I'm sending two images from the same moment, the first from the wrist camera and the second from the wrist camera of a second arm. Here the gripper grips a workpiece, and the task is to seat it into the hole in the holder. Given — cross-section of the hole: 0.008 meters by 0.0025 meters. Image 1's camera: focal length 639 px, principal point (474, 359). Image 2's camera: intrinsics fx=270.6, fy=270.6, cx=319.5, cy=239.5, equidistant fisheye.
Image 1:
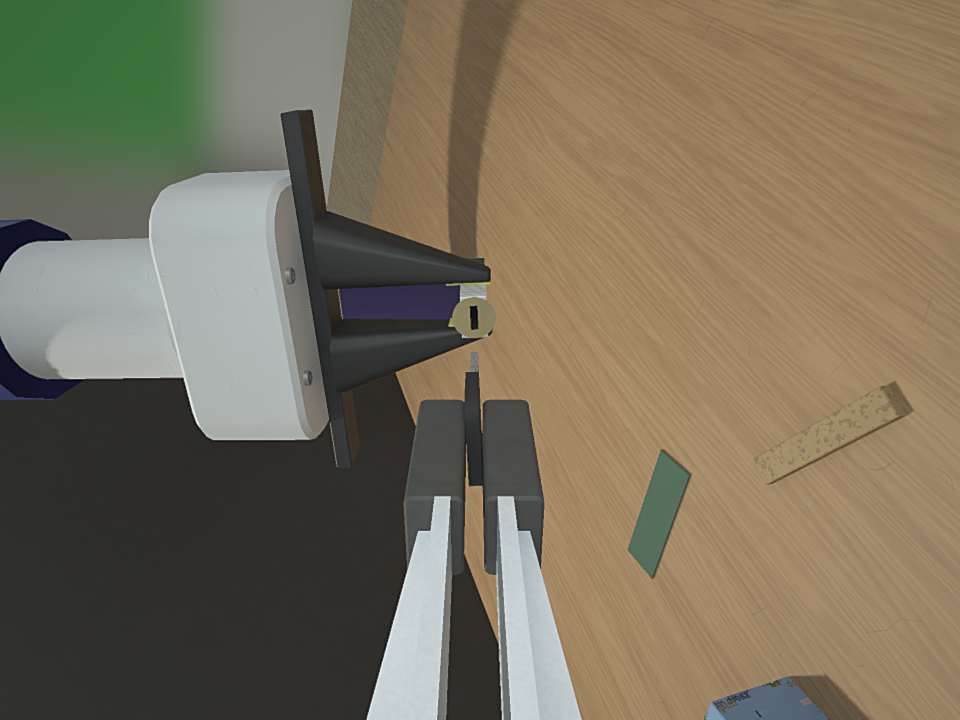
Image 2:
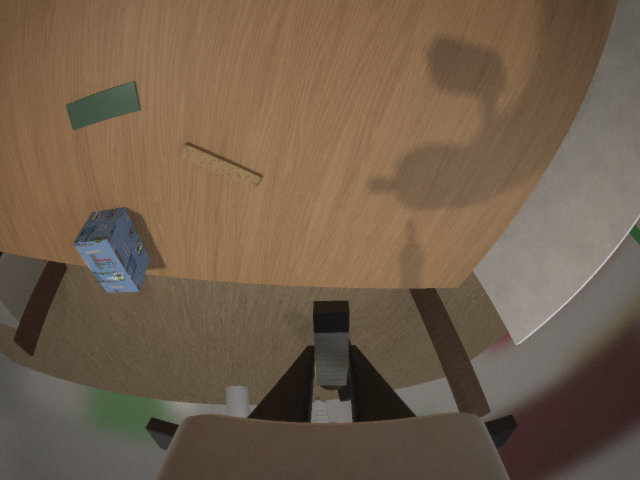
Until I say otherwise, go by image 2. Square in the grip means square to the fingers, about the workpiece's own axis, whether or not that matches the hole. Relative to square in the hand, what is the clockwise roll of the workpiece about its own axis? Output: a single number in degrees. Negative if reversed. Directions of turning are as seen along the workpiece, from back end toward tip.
-3
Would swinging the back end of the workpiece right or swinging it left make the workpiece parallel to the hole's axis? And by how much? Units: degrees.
left, 4°
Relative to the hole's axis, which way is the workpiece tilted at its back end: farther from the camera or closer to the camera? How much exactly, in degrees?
0°
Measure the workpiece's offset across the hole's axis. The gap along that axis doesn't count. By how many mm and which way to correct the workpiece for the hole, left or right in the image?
7 mm right
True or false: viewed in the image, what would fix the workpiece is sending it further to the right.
True
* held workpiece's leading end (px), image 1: (475, 360)
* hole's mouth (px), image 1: (474, 317)
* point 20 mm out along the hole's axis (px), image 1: (474, 342)
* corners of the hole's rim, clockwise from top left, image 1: (469, 305), (477, 305), (478, 329), (470, 329)
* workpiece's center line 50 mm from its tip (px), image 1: (473, 439)
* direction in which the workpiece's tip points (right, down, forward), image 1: [0.01, -0.35, 0.94]
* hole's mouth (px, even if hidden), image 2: (331, 379)
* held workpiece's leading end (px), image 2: (317, 398)
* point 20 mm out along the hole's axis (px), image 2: (331, 402)
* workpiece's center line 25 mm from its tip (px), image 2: (322, 422)
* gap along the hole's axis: 16 mm
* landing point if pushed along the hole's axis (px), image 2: (316, 379)
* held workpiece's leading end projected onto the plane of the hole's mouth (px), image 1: (474, 339)
